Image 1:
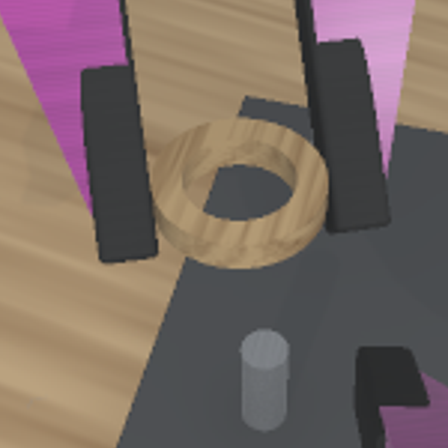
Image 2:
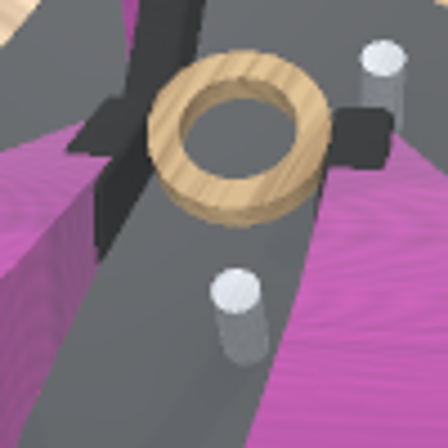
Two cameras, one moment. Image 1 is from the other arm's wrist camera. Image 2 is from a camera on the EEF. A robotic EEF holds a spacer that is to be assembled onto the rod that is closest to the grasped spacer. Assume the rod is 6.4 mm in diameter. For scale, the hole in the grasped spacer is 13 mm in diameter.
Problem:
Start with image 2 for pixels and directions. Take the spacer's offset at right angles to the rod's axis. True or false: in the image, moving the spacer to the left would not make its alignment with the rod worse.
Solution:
True
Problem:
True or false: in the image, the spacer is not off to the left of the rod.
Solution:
True
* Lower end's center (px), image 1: (239, 204)
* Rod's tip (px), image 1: (264, 349)
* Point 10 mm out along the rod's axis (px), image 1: (265, 305)
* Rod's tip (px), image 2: (235, 290)
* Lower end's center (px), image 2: (241, 147)
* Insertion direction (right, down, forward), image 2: [-0.06, 0.66, 0.75]
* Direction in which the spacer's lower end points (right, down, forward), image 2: [-0.05, 0.62, 0.78]
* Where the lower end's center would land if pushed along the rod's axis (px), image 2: (261, 285)
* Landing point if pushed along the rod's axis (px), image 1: (241, 358)
